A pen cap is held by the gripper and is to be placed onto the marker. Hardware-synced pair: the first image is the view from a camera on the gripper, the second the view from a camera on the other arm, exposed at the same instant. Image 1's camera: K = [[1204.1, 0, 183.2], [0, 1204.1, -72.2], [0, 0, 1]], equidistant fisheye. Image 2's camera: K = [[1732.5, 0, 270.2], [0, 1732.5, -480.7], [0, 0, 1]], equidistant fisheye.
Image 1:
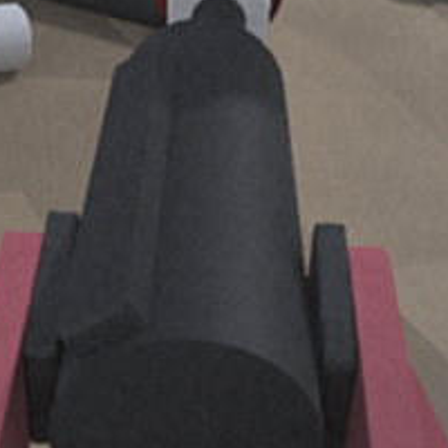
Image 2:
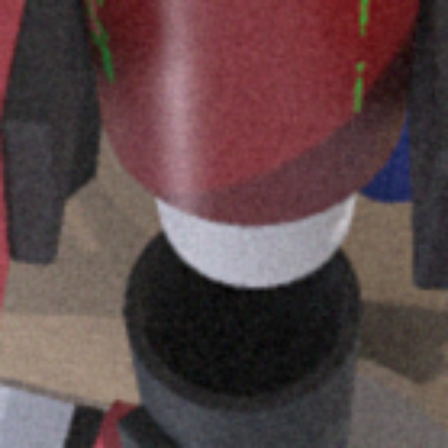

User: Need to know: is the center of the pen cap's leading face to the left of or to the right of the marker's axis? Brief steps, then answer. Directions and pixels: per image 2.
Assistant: Leading end at [242, 303], marker at [257, 258]
Gap along the axis ≈ 11.0 mm
Pushed straight on, it lands at [239, 239]
Its miss has a component of 17.5 px left
Scale that way ≈ 14.89 px/mm
Offset = 17.5 / 14.89 = 1.2 mm
=> left
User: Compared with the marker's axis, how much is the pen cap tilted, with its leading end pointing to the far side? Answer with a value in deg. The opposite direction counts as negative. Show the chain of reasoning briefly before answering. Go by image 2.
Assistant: Leading end at [242, 303]
30 mm back along its center line: [248, 434]
If it were straight, that would be at [248, 434]
The difference has a component of 0.0 px to the near side
At about 10.35 px/mm, that's 0.0 / 10.35 = 0.0 mm
Its rear end leans asin(0.0 / 30) = 0° that way
=> 0
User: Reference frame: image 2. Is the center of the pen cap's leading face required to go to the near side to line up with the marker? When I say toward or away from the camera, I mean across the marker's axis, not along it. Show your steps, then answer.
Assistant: Image 2: leading end at [242, 303], marker at [257, 258]
Image 1: leading end at [202, 93], marker at [217, 47]
Let g be the gap along the axis, d the offset away from image 2's camera, and s the offset to the right in image 2
s ≈ -1.2 mm
In image 2 it looks 3.3 mm out along the axis: 0.42 g - 0.91 d - 0.01 s = 3.3
In image 1 it looks 4.9 mm out along the axis: 0.36 g + 0.89 d + 0.28 s = 4.9
Solving: g = 11.0 mm, d = 1.4 mm
=> yes
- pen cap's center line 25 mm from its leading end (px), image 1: [197, 207]
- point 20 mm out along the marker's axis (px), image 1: [216, 120]
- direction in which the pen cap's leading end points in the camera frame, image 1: [0.03, -0.27, 0.96]
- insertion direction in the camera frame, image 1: [0.03, -0.27, 0.96]
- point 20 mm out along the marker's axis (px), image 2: [260, 364]
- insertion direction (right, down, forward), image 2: [0.00, -0.76, -0.65]
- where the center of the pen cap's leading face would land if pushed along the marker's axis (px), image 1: [204, 55]
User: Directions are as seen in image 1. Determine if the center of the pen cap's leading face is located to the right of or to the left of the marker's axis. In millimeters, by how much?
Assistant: 1.5 mm left
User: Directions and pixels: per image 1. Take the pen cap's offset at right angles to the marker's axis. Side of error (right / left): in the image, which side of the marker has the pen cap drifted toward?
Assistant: Left
